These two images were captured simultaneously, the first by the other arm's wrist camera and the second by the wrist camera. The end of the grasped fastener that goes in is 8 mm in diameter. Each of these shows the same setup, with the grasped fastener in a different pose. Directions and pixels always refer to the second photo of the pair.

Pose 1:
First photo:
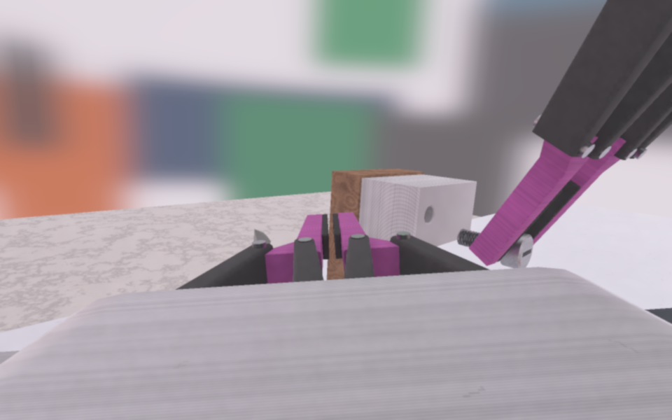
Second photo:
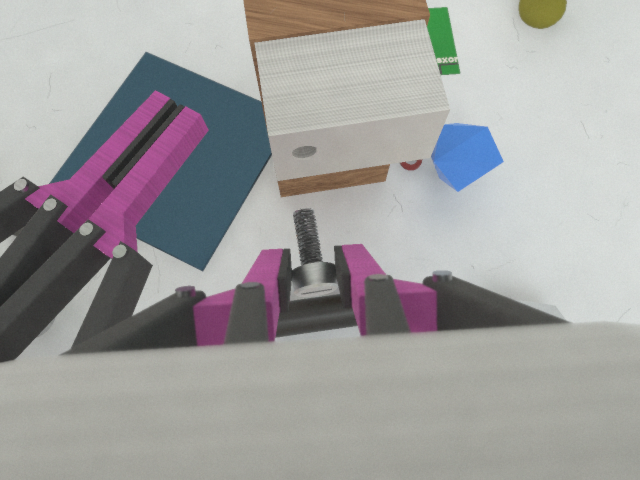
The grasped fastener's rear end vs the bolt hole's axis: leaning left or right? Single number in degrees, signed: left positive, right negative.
0
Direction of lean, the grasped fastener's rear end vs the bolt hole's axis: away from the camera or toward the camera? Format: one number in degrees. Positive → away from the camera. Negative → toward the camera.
0
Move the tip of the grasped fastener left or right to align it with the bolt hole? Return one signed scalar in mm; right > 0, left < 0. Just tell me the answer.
+4
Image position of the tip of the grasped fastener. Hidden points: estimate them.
(303, 211)
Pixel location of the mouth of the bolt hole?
(304, 153)

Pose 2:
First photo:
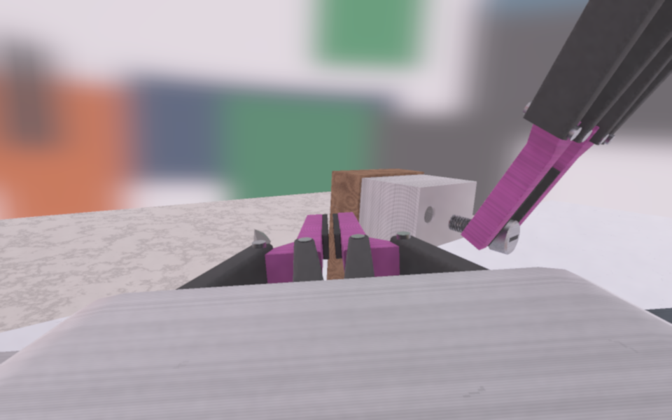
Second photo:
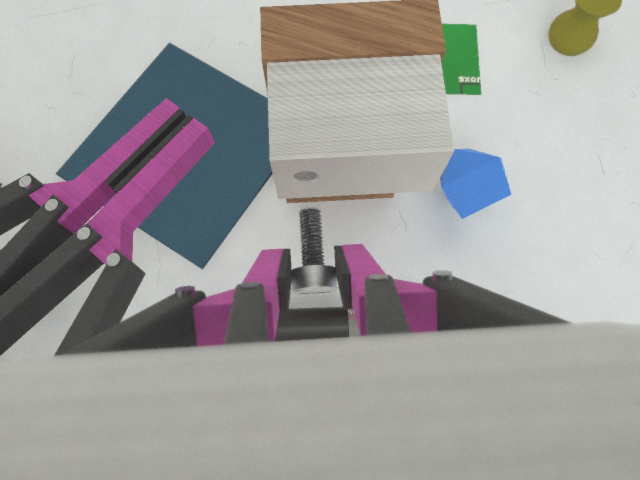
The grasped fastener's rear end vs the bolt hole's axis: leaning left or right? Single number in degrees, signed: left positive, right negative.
0
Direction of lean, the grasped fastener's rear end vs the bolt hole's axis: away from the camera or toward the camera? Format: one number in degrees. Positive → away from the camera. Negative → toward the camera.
+2
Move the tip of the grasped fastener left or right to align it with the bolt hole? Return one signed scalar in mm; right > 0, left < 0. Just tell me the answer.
-1
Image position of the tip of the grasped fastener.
(310, 210)
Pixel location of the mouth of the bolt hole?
(305, 177)

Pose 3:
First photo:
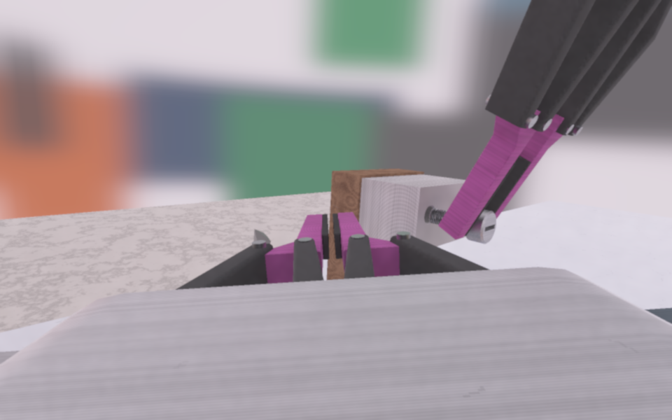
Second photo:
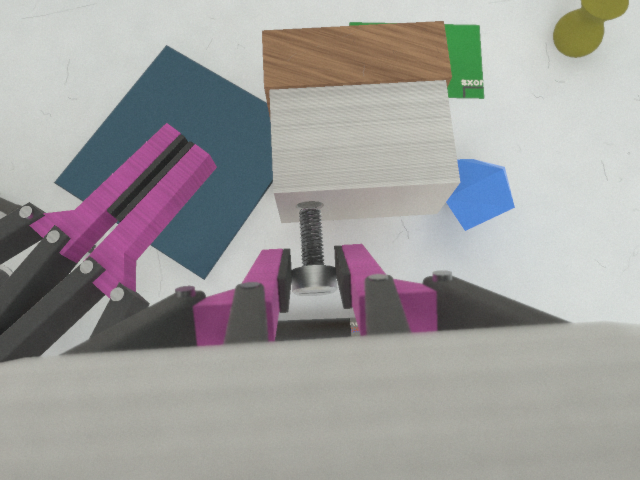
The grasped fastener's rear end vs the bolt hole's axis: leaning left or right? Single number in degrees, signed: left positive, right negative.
0
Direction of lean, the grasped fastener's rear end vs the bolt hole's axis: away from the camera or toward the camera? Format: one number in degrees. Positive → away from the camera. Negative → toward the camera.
0
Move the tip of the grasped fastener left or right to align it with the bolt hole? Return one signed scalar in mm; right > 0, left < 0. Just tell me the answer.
0
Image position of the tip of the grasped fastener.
(310, 210)
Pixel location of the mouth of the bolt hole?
(309, 205)

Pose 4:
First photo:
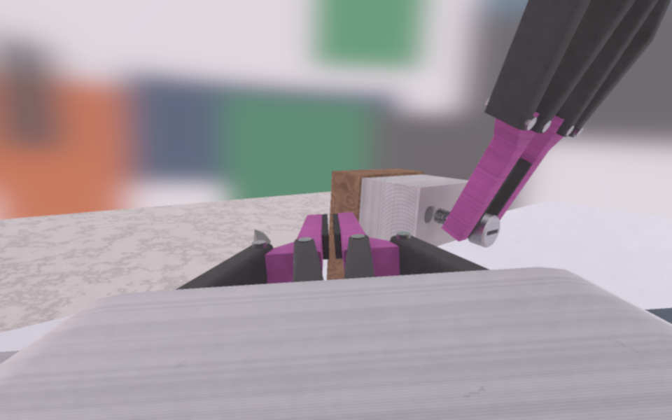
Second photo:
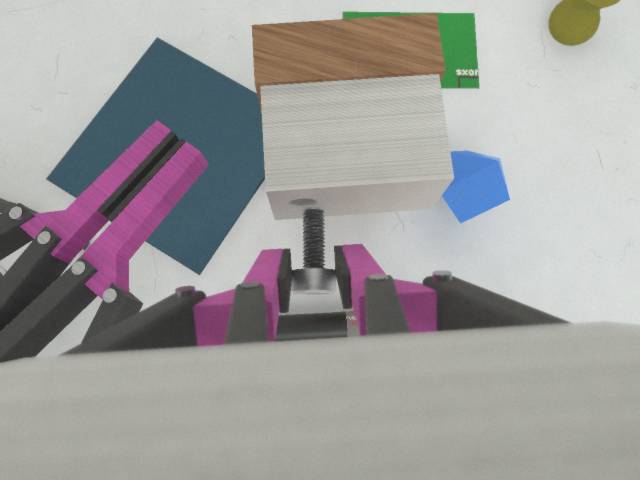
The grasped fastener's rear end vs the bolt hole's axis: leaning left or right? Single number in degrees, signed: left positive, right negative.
+4
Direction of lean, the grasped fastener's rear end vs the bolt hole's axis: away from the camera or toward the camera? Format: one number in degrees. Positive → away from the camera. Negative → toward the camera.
+4
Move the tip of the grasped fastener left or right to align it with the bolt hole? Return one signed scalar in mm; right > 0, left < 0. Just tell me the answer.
-4
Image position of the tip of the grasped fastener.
(313, 209)
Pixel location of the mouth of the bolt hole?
(302, 203)
